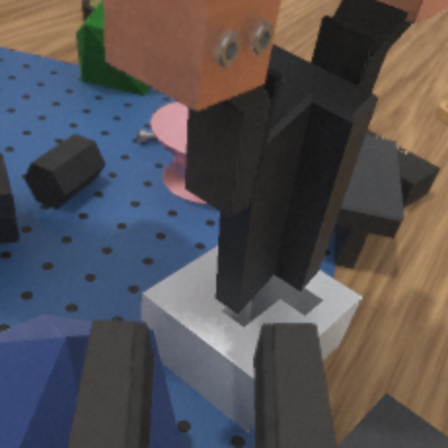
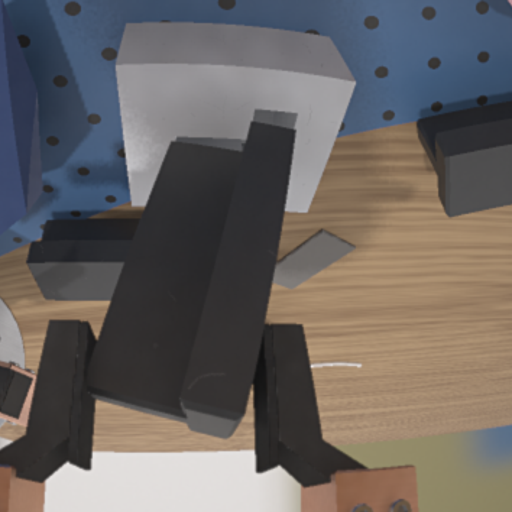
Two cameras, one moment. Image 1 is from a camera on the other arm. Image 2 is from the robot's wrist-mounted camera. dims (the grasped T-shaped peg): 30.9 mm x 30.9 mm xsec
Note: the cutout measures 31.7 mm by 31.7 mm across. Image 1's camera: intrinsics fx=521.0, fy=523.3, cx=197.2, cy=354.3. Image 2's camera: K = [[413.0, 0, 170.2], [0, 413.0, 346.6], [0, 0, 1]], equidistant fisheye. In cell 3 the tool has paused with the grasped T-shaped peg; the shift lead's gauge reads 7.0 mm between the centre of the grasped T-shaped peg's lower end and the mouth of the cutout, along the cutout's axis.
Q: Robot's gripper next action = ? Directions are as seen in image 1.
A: Tilt the grasped T-shaped peg's tail end 3° right and 14° away from the camera, pivoting on its tip. Twist it 4° clockwise, as seen from its tail end. Move the grasped T-shaped peg 4 mm right. Then push it straight in.
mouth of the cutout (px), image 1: (261, 297)
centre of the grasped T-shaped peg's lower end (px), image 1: (254, 278)
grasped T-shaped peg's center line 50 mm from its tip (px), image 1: (273, 163)
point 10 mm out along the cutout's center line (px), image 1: (267, 275)
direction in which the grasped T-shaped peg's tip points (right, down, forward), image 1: [0.00, 0.45, 0.89]
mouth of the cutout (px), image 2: (232, 152)
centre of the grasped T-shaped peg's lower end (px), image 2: (229, 158)
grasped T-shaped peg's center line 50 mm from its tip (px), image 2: (183, 329)
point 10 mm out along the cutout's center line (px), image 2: (234, 176)
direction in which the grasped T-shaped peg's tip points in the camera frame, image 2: [0.26, -0.92, 0.29]
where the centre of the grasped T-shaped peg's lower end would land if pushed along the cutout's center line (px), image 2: (228, 142)
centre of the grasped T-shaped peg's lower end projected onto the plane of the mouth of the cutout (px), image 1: (250, 293)
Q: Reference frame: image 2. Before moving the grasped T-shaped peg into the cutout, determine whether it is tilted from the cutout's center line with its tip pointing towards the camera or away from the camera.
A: towards
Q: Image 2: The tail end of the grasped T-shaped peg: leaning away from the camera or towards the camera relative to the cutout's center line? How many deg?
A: away, 2°
